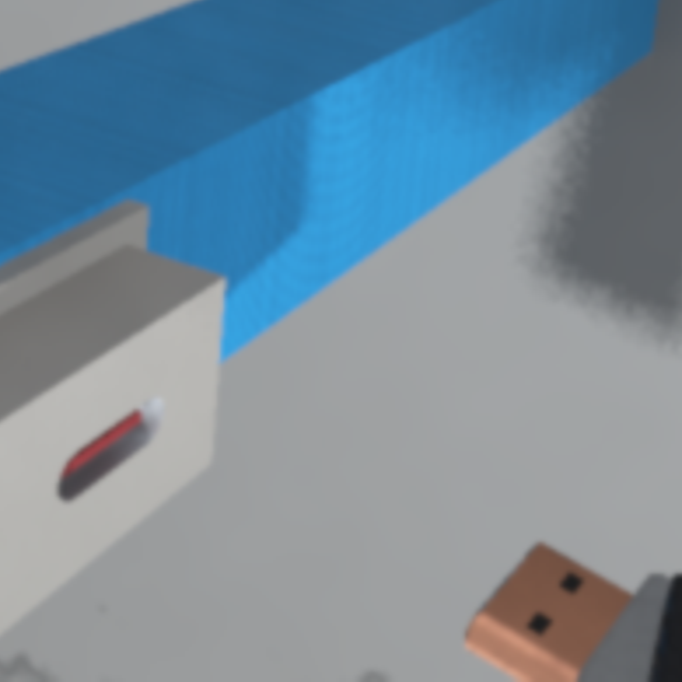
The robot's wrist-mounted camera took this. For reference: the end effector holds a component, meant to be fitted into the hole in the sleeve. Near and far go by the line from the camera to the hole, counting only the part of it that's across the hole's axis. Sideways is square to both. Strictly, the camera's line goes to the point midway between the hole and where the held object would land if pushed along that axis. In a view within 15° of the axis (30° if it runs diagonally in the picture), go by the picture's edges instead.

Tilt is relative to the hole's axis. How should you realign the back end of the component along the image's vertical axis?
Tilt it up

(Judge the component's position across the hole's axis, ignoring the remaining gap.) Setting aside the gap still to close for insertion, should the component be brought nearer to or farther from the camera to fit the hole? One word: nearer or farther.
nearer
